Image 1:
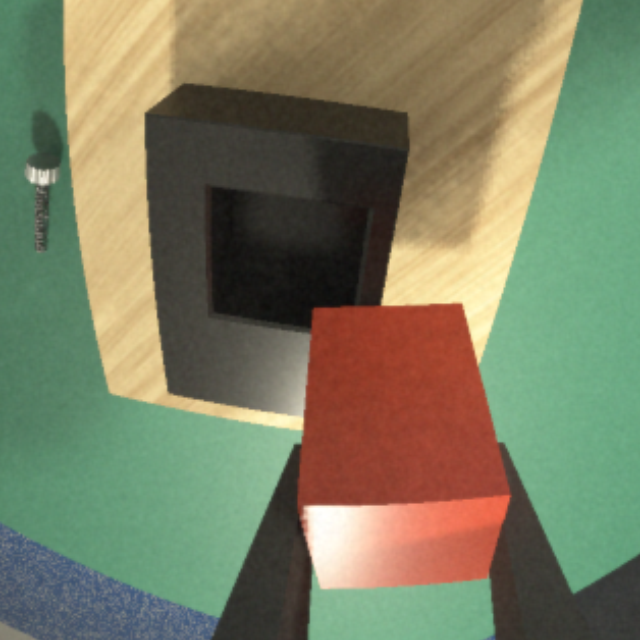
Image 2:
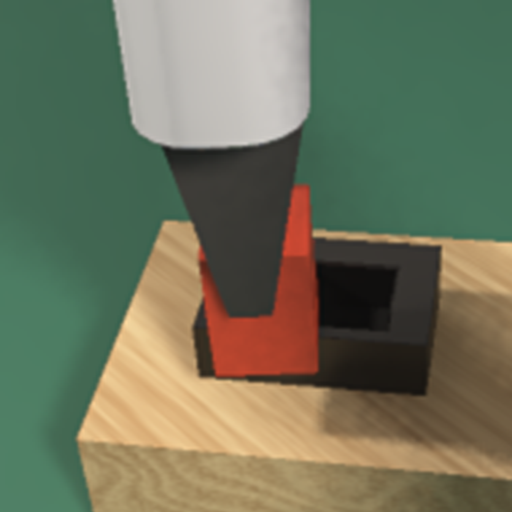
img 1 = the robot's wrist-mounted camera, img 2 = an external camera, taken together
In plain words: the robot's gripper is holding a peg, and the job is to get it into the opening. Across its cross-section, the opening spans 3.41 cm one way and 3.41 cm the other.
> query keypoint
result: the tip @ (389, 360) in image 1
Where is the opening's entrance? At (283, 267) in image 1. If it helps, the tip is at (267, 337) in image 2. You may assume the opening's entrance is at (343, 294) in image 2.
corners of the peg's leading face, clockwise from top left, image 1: (313, 307), (462, 302), (453, 402), (325, 407)
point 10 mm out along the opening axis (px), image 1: (274, 294)
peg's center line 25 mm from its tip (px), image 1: (395, 439)
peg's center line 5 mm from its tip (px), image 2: (266, 327)
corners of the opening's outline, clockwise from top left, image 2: (303, 261), (397, 267), (385, 330), (287, 322)
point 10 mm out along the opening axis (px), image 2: (342, 272)
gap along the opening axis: 1 mm
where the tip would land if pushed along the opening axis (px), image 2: (268, 341)
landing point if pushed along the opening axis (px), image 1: (389, 356)

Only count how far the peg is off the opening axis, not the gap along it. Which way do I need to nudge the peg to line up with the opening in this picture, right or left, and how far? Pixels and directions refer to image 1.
Left, 27 mm

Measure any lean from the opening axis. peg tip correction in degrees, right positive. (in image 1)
4

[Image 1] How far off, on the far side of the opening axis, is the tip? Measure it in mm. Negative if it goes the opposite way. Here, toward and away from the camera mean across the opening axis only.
22

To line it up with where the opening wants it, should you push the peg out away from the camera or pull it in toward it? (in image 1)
Pull in

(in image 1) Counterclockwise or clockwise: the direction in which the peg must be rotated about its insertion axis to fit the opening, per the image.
clockwise

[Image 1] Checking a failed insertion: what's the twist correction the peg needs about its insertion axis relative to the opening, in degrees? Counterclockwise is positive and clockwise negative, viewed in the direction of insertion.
-9°

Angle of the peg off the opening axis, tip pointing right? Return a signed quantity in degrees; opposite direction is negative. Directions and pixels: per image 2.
1

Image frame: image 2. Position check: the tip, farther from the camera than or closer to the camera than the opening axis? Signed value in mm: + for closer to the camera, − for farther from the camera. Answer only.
22

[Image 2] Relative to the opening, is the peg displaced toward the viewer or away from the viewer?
Toward the viewer
